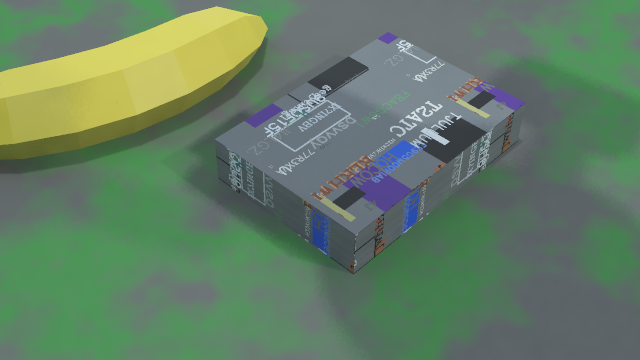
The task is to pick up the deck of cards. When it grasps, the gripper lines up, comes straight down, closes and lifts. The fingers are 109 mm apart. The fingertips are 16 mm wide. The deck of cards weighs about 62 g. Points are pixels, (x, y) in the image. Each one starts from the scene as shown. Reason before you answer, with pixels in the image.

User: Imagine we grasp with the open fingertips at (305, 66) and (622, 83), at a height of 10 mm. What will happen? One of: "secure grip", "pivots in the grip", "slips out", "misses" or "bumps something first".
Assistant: Way in: clear.
The fingers overlap it by 7 mm from their tips.
They meet a corner or a slope.
That's too steep for friction to hold.
Answer: slips out

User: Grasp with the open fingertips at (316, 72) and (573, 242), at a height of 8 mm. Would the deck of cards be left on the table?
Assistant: Way in: clear.
The fingers overlap it by 9 mm from their tips.
Width at the pads: 58 mm
Once gripped, the pads press on it head-on.
Weight: about 62 g
Center of mass: (372, 140), 12 mm horizontally from the middle of where it's gripped
The pads can hold that.
Answer: No.

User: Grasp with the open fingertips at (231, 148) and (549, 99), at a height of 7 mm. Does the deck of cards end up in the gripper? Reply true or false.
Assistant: Way in: a finger hits the deck of cards at (214, 139).
Answer: false

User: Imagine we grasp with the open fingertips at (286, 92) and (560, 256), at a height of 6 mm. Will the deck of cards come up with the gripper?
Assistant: Way in: clear.
The fingers overlap it by 10 mm from their tips.
Width at the pads: 57 mm
Once gripped, the pads press on it head-on.
Weight: about 62 g
Center of mass: (372, 140), 0 mm horizontally from the middle of where it's gripped
The pads can hold that.
Answer: Yes.
